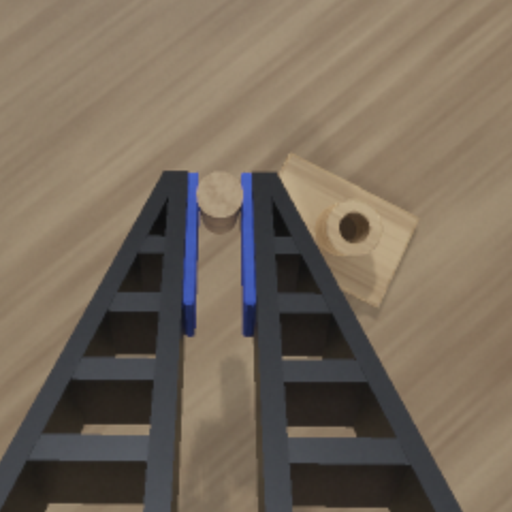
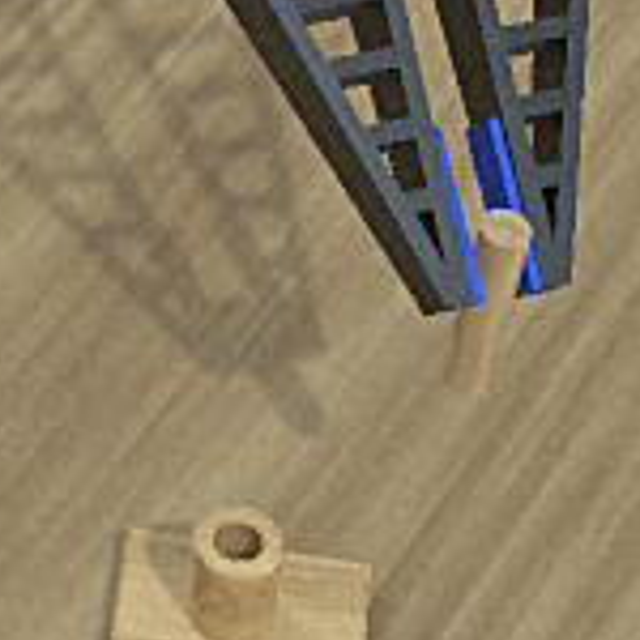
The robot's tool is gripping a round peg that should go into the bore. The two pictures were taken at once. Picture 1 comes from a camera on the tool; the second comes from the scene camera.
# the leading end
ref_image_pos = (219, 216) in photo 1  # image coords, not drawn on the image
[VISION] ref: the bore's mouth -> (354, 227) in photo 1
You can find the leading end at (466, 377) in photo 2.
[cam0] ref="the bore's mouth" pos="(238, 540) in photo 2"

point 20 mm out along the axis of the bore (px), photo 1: (375, 224)
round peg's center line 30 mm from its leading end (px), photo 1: (219, 196)
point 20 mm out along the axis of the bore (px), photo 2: (249, 453)
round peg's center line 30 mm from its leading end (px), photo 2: (502, 240)
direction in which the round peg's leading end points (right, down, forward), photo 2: [0.00, 0.73, 0.68]
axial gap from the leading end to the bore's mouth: 27.6 mm
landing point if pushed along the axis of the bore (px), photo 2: (444, 499)
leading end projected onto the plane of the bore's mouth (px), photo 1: (216, 221)
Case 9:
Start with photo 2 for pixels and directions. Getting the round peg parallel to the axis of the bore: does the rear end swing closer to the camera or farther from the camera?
farther
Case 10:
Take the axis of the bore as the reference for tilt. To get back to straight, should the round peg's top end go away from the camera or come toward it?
Away
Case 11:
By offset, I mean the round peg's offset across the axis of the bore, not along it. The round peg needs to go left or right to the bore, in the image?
Left
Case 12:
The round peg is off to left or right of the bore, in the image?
Right
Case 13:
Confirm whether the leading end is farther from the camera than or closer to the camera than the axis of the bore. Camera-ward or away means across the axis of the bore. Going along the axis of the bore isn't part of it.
farther
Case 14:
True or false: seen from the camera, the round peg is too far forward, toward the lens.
False
